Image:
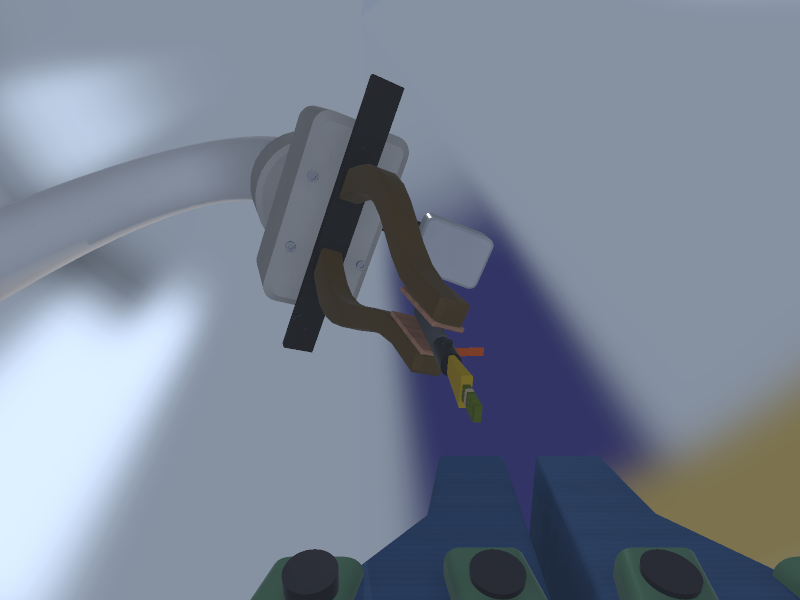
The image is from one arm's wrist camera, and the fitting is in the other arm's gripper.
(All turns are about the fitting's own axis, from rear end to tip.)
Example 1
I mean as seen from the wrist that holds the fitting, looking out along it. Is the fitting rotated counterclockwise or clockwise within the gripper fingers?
Clockwise
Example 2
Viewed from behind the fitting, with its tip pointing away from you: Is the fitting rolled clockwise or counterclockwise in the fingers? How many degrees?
Clockwise, 18°
